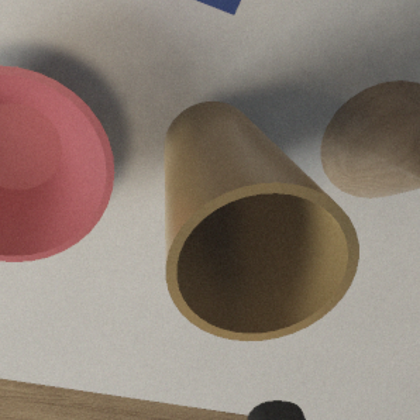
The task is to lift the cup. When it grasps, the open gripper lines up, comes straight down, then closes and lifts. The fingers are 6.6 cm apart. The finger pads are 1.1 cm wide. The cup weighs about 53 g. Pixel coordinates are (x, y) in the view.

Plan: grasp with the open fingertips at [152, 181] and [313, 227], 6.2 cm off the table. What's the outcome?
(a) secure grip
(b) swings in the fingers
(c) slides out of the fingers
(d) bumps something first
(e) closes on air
a
